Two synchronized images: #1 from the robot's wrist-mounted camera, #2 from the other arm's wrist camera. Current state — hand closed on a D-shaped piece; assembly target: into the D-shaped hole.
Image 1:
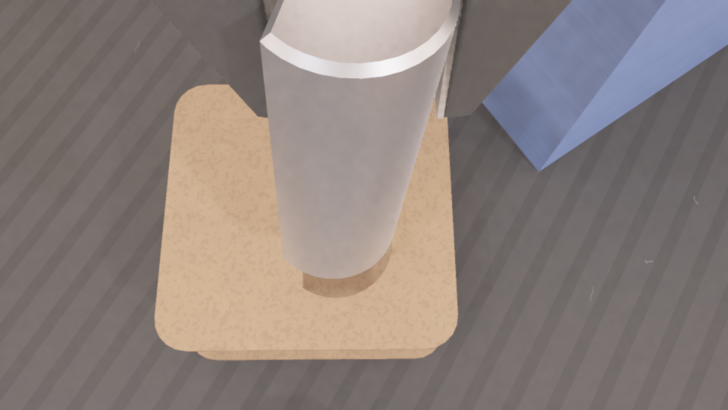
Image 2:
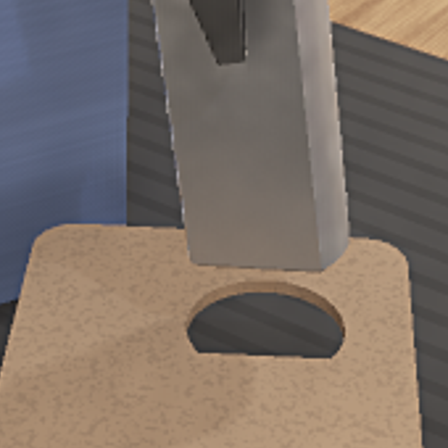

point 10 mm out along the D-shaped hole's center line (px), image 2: (268, 282)
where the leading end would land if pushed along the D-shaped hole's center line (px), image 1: (336, 240)
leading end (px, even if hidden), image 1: (332, 221)
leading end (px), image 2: (269, 249)
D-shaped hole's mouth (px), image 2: (265, 327)
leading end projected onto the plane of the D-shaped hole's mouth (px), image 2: (265, 327)
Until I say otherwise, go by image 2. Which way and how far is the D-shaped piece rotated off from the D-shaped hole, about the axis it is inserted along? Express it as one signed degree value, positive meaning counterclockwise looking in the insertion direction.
-15°
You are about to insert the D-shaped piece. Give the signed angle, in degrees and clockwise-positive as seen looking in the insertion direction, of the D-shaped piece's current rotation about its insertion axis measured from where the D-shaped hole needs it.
+15°
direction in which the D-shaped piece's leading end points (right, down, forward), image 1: [-0.08, 0.45, 0.89]
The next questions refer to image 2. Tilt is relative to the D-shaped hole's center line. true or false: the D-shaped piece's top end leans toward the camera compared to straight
false
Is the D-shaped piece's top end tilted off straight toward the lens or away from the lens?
Away from the lens, 5 degrees.
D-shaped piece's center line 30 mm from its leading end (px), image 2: (251, 92)
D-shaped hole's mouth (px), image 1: (336, 241)
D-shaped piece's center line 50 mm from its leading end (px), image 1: (342, 82)
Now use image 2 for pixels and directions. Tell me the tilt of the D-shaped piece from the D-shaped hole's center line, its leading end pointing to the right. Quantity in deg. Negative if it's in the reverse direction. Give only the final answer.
9
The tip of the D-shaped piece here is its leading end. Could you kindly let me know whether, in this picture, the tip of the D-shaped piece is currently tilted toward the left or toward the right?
The tip is tilted toward the right.
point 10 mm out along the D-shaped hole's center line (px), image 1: (334, 230)
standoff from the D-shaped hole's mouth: 17.1 mm
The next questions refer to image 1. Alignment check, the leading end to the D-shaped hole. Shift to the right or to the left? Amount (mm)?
0.0 mm
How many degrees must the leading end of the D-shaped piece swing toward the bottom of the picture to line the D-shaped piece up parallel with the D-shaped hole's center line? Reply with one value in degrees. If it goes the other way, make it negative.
-9
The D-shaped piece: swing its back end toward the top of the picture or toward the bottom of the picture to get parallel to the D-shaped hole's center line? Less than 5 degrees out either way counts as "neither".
down
